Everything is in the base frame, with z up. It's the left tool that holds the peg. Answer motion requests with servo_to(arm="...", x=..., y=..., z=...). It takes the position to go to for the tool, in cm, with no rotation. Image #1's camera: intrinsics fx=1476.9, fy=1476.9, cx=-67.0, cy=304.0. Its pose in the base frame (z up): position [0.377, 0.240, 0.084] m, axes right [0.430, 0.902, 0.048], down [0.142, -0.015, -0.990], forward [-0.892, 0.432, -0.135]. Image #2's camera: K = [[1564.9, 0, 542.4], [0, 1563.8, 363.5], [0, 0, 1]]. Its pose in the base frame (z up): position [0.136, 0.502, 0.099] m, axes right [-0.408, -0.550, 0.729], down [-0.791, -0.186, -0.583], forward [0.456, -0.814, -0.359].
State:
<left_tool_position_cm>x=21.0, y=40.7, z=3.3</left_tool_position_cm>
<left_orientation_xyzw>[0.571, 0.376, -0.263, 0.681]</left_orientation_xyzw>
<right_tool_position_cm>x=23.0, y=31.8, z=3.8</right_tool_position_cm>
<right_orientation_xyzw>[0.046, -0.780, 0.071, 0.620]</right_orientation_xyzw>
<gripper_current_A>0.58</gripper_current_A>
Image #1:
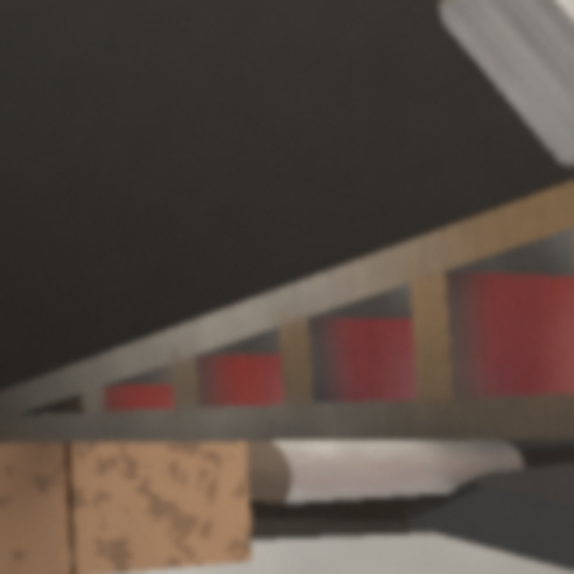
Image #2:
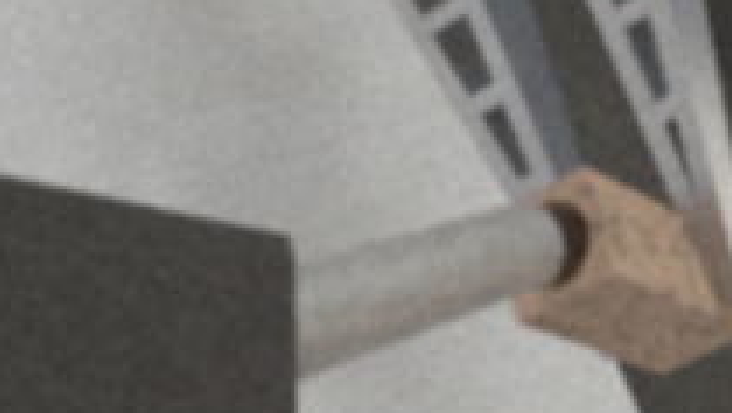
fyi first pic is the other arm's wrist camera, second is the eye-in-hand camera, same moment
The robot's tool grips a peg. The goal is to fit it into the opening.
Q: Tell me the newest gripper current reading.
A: 0.58 A
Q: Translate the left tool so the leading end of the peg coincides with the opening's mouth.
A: servo_to(arm="left", x=21.4, y=39.7, z=3.2)
